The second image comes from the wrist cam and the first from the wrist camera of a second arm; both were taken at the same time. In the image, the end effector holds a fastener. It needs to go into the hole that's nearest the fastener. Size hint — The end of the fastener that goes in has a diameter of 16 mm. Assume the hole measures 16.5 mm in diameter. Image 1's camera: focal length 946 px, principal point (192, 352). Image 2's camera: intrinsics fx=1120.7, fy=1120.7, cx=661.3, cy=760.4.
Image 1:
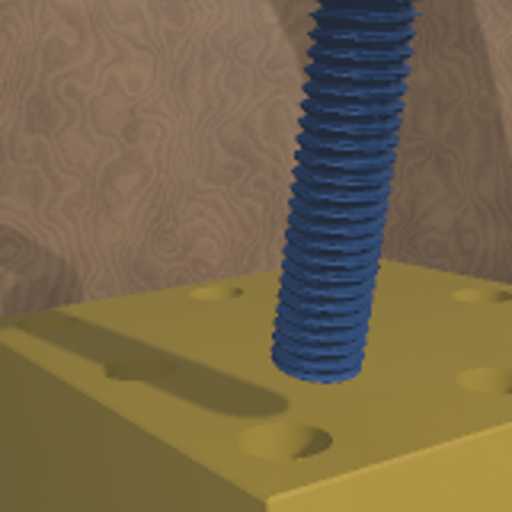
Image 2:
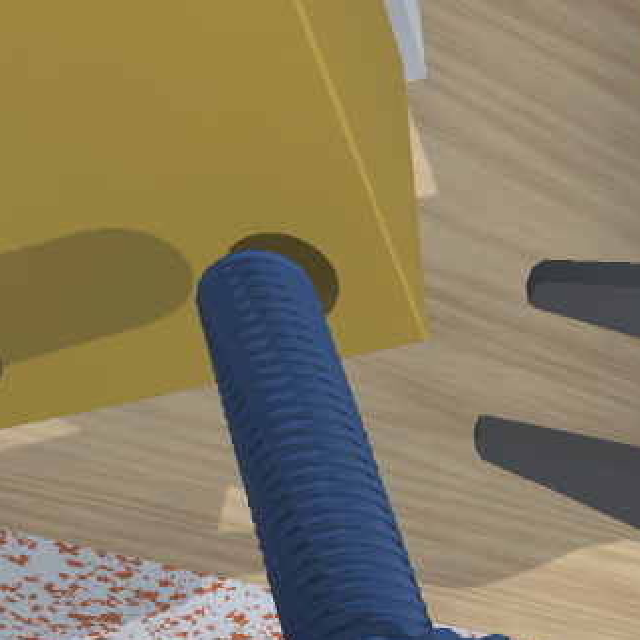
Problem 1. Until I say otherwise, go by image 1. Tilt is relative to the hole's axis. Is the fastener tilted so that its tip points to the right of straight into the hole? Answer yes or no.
no
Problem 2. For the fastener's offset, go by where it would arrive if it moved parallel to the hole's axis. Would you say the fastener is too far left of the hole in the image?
No
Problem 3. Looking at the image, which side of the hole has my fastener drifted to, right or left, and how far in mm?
Right, 5.7 mm
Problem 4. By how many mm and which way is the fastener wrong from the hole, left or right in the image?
5.7 mm right
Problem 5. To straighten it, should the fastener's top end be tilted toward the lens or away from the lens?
Away from the lens, 9 degrees.
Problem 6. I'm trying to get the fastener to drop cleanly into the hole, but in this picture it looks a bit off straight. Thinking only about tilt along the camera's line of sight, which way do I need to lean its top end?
Away from the camera
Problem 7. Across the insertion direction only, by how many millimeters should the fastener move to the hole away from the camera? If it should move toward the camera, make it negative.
-4.5 mm
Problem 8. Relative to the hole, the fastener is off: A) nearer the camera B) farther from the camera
B
